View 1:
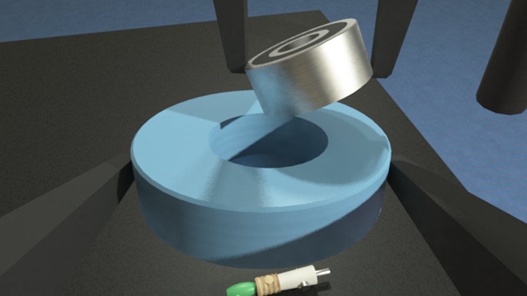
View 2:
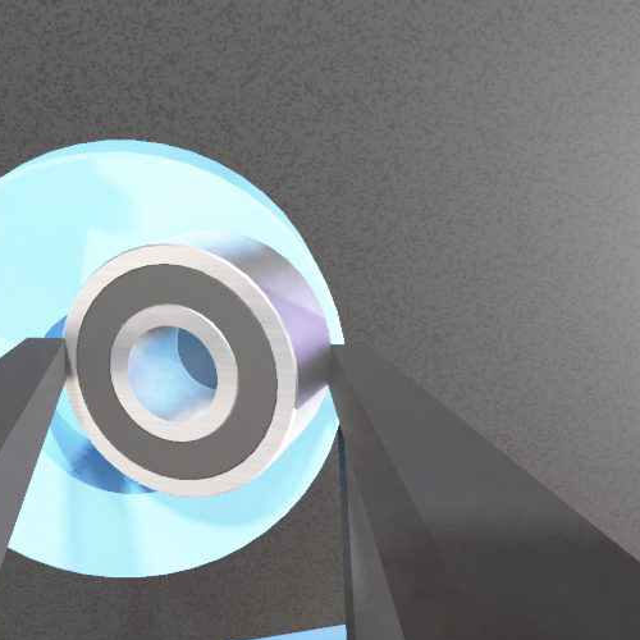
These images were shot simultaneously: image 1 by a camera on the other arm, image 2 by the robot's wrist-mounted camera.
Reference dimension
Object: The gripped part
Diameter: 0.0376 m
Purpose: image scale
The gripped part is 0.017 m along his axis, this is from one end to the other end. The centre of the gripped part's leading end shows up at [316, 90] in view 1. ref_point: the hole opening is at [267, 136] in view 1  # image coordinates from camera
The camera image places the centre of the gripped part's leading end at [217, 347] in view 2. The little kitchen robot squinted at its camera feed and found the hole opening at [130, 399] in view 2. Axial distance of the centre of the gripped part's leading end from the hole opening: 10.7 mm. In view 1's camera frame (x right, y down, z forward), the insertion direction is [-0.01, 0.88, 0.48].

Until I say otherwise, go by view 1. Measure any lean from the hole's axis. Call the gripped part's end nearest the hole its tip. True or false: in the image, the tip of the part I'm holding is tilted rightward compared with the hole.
True
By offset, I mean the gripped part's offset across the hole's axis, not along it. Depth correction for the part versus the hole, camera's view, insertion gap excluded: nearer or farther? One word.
nearer
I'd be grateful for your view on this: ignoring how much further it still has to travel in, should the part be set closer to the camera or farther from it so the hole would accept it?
closer
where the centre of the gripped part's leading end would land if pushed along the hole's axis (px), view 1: [314, 120]
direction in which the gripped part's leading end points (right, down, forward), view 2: [0.42, -0.21, 0.88]
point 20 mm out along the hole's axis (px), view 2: [119, 450]
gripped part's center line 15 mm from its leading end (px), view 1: [300, 48]
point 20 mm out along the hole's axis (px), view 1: [268, 75]
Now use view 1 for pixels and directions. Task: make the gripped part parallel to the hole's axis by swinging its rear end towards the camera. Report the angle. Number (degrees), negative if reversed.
4
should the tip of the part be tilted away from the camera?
yes
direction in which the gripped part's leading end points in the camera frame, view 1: [0.39, 0.85, 0.34]
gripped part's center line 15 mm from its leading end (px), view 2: [176, 371]
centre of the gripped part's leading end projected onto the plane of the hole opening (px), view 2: [216, 326]
